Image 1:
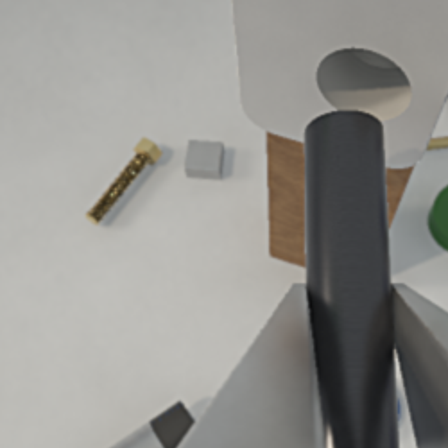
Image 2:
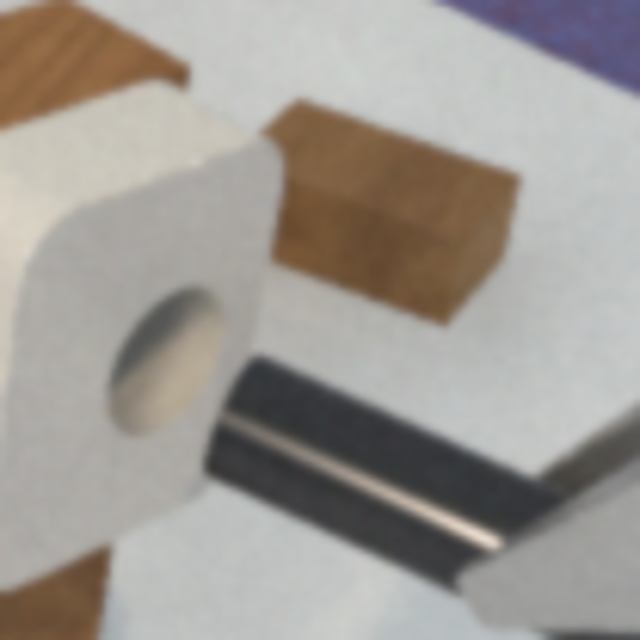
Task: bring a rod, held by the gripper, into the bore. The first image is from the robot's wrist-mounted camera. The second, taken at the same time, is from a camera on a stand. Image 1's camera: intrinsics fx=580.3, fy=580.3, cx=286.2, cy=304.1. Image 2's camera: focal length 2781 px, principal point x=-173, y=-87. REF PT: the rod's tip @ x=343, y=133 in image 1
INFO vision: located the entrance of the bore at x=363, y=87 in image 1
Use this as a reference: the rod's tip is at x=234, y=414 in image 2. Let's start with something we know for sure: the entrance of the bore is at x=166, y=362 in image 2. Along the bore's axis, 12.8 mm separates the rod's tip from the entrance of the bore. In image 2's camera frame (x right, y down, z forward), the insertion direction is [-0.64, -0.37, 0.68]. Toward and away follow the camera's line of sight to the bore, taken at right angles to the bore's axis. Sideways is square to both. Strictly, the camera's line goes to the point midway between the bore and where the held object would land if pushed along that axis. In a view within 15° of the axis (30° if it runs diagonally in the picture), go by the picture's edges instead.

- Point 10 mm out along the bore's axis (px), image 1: x=350, y=122
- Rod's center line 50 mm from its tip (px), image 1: x=350, y=358
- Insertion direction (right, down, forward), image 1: [0.32, -0.89, 0.32]
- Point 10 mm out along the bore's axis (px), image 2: x=222, y=399
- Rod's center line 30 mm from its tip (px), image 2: x=451, y=516
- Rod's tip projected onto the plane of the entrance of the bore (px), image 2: x=162, y=367
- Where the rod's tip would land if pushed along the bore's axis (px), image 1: x=360, y=88

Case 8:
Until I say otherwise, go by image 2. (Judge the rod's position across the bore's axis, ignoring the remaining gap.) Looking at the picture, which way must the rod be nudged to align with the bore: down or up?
Up

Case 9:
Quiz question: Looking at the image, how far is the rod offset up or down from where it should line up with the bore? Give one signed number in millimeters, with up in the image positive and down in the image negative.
-0.8 mm

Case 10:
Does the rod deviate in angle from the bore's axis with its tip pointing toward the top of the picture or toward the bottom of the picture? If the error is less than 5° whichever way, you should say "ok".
Down

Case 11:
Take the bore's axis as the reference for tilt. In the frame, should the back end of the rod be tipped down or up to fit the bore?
down

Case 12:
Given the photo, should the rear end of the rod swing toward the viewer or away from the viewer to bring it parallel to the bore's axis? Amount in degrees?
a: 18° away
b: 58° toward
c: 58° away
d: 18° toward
d

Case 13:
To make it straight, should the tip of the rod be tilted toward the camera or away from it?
The tip should be tilted 18° away from the camera.
